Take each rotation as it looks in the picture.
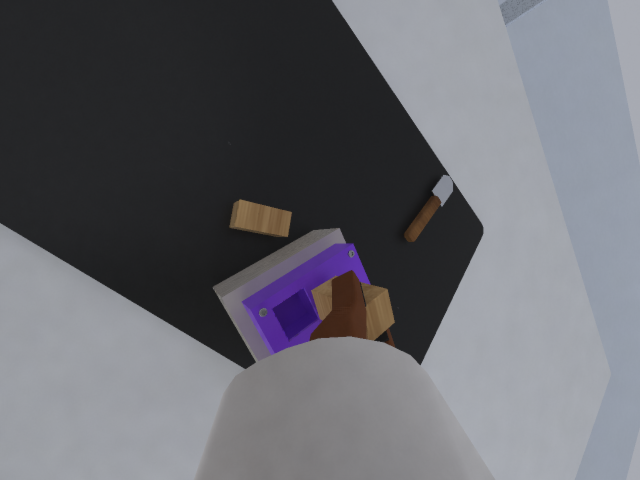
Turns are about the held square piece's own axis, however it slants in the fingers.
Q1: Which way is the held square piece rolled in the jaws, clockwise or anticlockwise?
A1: Clockwise
